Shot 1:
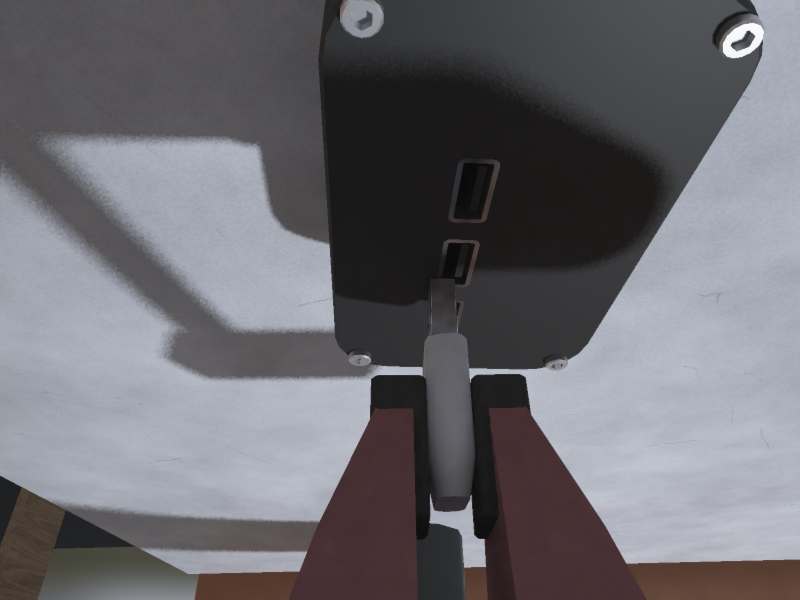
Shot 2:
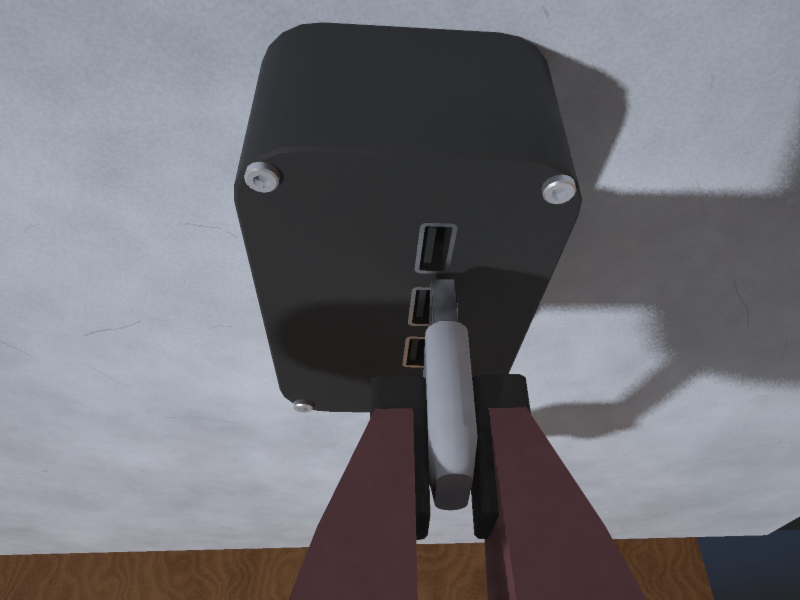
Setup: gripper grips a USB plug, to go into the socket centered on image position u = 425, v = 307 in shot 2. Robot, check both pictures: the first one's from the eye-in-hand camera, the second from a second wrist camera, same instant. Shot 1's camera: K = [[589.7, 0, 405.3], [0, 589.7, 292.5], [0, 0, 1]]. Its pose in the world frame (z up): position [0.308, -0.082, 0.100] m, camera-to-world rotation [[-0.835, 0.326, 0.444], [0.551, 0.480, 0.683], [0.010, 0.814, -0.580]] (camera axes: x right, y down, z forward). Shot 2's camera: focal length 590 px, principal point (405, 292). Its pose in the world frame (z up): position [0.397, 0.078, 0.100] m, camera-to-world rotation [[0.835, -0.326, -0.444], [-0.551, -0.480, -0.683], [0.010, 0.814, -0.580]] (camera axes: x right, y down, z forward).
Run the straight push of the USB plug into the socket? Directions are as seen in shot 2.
No. Swing the USB plug's tail end 6° away from the camera, pivoting on its tip. Turn it 4° clockwise, as seen from its tail end. Move the USB plug 3.2 mm left and 5.8 mm away from the camera. Then push it straight in.
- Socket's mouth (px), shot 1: (457, 264)
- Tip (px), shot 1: (440, 294)
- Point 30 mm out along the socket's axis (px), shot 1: (468, 418)
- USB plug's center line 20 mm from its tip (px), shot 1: (445, 396)
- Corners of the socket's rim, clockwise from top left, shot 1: (448, 242), (475, 243), (465, 284), (440, 283)
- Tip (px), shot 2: (441, 300)
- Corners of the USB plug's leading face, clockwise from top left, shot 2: (430, 278), (455, 278), (451, 319), (428, 319)
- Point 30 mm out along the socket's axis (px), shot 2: (430, 452)
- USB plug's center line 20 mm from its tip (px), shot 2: (446, 390)
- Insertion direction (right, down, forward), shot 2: [-0.01, -0.81, 0.58]
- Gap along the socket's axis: 2.4 mm
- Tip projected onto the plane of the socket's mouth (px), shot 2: (441, 289)
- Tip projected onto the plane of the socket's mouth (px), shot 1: (440, 284)
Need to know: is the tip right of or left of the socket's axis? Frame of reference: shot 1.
Left
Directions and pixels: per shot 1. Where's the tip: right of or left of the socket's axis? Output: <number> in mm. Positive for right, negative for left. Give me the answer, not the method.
-3.4
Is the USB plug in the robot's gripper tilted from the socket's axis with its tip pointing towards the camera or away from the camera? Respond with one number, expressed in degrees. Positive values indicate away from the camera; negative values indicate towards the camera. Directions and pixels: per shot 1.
-6
